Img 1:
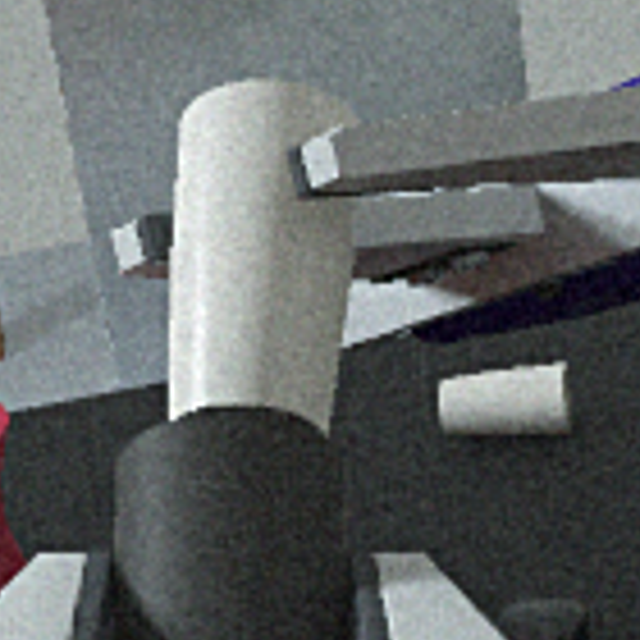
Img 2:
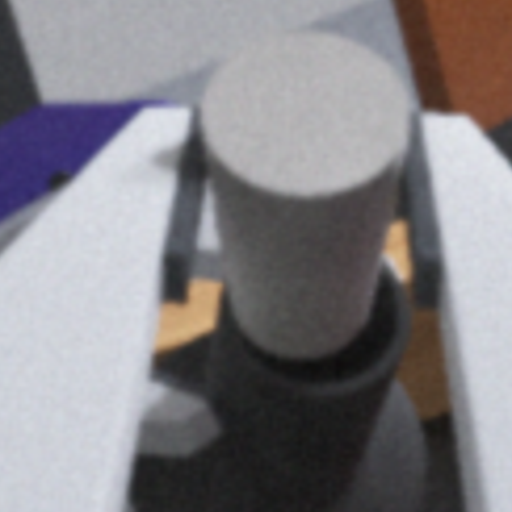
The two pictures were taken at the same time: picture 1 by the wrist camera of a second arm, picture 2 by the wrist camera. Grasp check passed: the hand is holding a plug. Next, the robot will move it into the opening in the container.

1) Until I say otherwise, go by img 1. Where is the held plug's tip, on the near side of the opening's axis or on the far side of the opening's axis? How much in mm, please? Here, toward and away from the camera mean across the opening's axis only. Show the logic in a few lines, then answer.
Img 1: tip at (247, 436), opening at (231, 465)
Img 2: tip at (301, 298), opening at (316, 309)
Let g be the gap along the axis, d the offset away from img 1's camera, and s the offset to the right in img 1
s ≈ 1.7 mm
In img 1 it looks 2.9 mm out along the axis: 0.89 g - 0.46 d = 2.9
In img 2 it looks -2.1 mm across the axis (right is positive): 0.82 d - 0.57 s = -2.1
Solving: g = 2.5 mm, d = -1.4 mm
Answer: 1.4 mm to the near side
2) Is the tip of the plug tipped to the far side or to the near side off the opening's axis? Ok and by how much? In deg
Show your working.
Tip at (247, 436)
30 mm back along its center line: (268, 184)
If it were straight, that would be at (246, 196)
The difference has a component of 13.7 px to the near side
At about 5.59 px/mm, that's 13.7 / 5.59 = 2.5 mm
Its rear end leans asin(2.5 / 30) = 5° that way, so its tip points to the far side
Answer: 5 deg to the far side
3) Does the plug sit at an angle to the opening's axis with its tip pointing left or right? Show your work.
Tip at (247, 436)
30 mm back along its center line: (268, 184)
If it were straight, that would be at (246, 196)
The difference has a component of 21.9 px right
At about 9.14 px/mm, that's 21.9 / 9.14 = 2.4 mm
Its rear end leans asin(2.4 / 30) = 5° that way, so its tip points left
Answer: Left
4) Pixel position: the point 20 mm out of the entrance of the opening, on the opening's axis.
(231, 300)
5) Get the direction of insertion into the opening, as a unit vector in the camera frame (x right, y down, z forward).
[0.00, 0.90, -0.44]
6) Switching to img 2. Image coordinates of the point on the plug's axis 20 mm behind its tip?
(303, 202)
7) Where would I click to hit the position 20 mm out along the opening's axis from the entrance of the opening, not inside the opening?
(341, 218)
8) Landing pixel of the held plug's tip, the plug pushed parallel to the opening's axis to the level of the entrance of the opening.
(298, 309)
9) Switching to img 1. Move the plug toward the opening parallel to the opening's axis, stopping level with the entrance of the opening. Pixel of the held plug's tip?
(247, 459)
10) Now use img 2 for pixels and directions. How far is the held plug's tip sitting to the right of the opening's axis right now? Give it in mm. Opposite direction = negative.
-2.1
